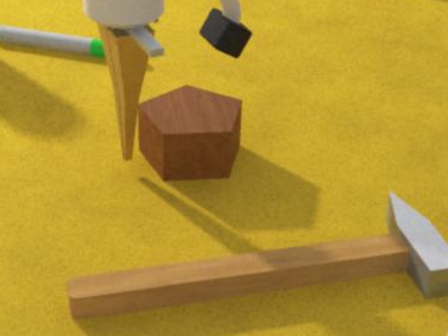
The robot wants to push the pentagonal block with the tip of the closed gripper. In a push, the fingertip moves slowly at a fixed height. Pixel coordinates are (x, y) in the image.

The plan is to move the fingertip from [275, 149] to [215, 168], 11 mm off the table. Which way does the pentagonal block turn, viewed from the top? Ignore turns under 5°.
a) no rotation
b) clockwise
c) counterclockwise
b

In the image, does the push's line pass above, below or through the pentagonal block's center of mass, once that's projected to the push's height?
Below it

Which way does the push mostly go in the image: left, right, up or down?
left
